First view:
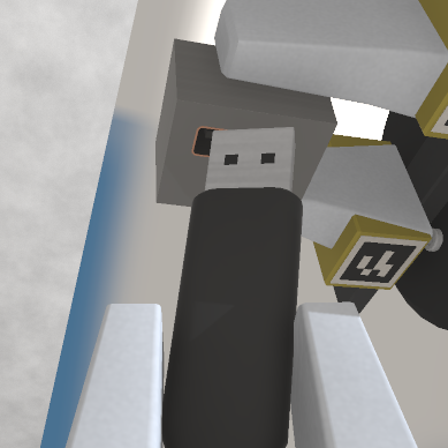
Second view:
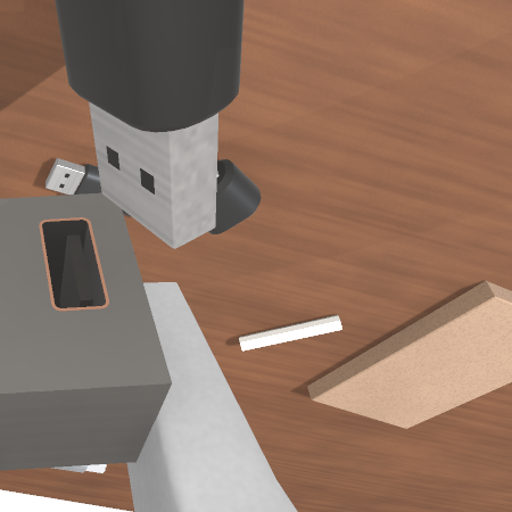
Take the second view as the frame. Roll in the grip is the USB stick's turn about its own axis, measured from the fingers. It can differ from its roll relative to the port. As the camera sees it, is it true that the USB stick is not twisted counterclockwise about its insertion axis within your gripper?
No

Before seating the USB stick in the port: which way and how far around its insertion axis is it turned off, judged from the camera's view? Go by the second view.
counterclockwise 22°

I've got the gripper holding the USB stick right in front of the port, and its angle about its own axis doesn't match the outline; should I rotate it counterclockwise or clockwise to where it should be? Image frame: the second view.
Rotate it 22° clockwise.

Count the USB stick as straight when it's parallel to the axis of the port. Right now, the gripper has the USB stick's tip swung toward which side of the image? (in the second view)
Right

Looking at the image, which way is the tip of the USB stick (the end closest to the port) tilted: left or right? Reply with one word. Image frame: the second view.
right

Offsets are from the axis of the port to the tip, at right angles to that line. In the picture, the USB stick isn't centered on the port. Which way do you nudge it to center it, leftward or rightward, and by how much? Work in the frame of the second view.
Leftward, 7.0 mm

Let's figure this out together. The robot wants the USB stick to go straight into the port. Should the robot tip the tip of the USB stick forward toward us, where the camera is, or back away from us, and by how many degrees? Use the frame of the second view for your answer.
Back away from us, 3 degrees.
